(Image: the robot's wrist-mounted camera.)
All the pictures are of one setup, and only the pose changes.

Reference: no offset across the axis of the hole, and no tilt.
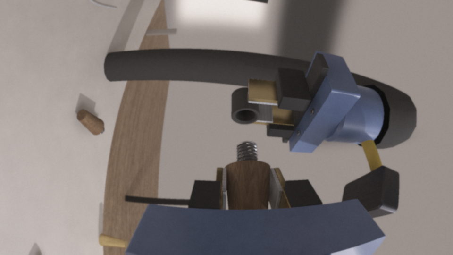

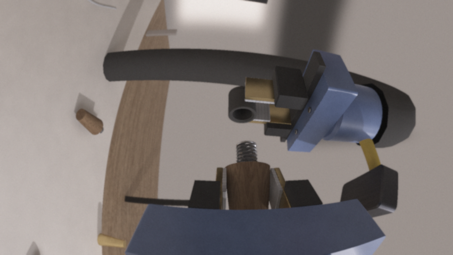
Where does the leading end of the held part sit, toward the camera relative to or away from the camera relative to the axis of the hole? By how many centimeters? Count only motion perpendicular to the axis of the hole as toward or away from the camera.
Toward, 0.04 cm

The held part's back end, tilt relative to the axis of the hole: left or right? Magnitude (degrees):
Right, 1°
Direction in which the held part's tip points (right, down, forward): [0.00, -0.88, 0.48]

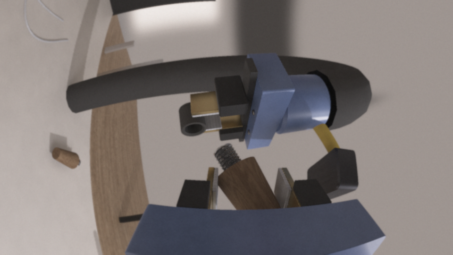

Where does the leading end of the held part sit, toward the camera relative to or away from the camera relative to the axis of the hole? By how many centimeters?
Toward, 1.78 cm

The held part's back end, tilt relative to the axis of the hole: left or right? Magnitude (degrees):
Right, 17°
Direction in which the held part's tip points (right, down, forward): [-0.50, -0.75, 0.43]

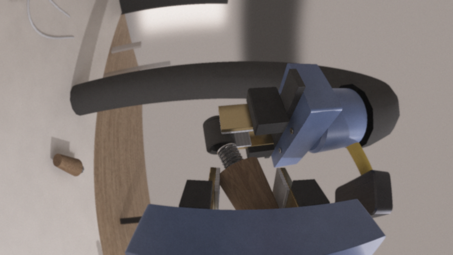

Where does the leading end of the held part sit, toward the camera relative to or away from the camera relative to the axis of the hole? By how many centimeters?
Toward, 0.39 cm

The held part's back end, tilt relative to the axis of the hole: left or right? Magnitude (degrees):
Right, 14°
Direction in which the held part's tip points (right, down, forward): [-0.43, -0.76, 0.48]
